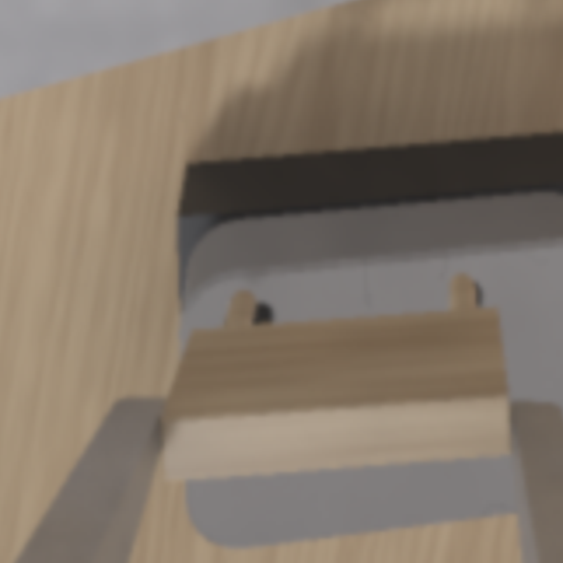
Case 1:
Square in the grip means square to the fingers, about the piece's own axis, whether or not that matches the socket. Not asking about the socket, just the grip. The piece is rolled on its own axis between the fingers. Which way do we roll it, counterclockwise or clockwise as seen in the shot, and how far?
Clockwise, 5°
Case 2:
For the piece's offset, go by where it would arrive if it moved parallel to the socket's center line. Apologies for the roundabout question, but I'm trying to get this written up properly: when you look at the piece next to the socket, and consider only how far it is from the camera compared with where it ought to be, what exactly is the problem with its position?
It's too close to the camera
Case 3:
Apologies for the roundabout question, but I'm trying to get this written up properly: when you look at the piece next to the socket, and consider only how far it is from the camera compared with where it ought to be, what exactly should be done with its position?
Move it farther from the camera
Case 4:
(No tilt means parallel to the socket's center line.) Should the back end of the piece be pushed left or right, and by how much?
Right, 6°
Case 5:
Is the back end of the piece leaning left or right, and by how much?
Left, 6°
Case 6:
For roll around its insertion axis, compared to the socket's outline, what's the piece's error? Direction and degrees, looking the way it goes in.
Counterclockwise 2°
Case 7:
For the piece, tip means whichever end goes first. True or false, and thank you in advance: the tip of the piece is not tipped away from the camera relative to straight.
False
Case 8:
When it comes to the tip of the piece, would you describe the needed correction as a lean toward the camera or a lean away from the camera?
Toward
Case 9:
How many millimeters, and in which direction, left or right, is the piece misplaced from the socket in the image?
2 mm, left
